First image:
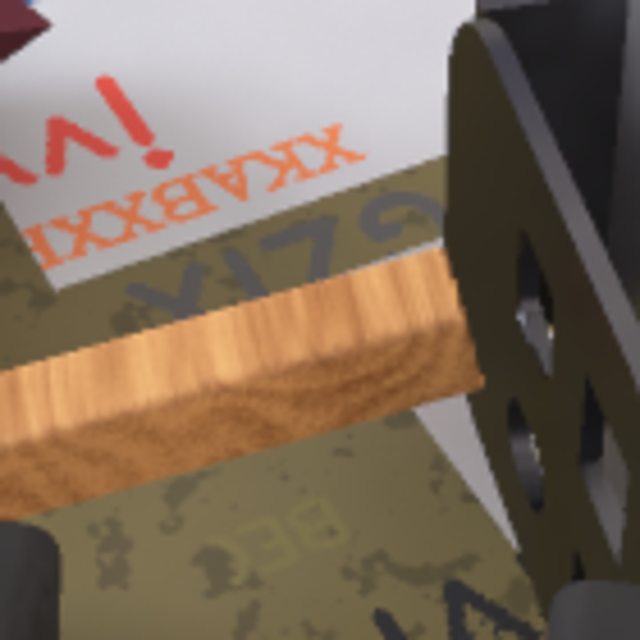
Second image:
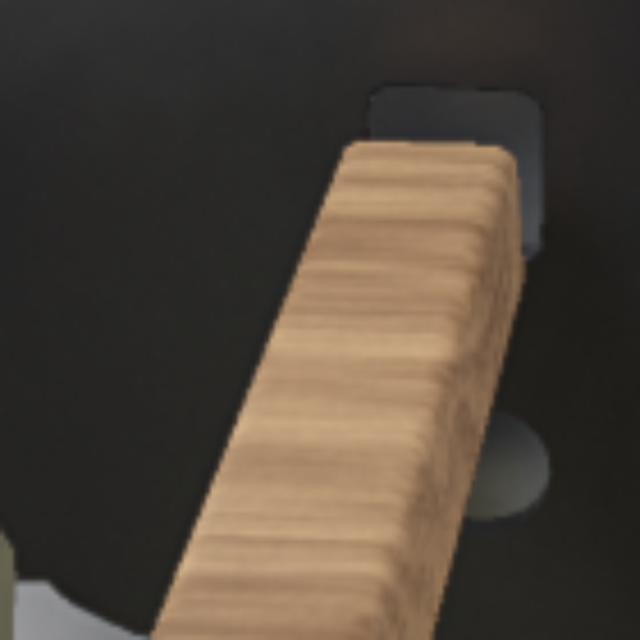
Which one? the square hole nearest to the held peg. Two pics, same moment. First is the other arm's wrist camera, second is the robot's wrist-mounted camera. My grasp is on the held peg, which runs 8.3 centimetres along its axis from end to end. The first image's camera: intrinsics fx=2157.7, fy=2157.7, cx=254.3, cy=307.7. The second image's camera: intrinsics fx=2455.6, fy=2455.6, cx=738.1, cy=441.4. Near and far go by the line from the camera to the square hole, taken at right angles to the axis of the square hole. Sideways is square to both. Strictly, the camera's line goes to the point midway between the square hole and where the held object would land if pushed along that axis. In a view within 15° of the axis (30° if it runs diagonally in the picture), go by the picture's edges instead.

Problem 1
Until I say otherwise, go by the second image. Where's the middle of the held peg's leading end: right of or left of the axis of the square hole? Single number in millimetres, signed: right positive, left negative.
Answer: 0
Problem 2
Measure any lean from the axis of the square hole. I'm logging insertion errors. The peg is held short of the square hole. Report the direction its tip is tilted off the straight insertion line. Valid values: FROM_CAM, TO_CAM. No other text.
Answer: TO_CAM
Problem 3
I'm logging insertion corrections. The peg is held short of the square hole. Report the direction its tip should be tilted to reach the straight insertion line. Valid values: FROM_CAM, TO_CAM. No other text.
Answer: FROM_CAM
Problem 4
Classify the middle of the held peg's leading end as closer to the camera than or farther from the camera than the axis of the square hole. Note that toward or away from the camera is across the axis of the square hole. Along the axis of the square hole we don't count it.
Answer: Farther
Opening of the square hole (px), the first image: [534, 304]
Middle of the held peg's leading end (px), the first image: [463, 316]
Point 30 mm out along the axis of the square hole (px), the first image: [245, 351]
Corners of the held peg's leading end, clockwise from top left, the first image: [443, 245], [465, 314], [484, 388], [462, 319]
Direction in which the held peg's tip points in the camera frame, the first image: [0.96, -0.27, -0.07]
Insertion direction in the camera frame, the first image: [0.98, -0.16, 0.10]
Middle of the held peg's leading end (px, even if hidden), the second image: [435, 216]
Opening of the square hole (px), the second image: [454, 173]
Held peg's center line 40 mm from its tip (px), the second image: [312, 596]
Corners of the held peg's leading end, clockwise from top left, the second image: [348, 143], [510, 148], [518, 286], [363, 280]
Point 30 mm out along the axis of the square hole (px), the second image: [392, 336]
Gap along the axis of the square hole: 7 mm
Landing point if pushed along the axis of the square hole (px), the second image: [448, 181]
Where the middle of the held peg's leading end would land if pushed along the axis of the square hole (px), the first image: [532, 305]
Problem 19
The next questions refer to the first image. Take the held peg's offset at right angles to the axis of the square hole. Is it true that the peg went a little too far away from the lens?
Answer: Yes
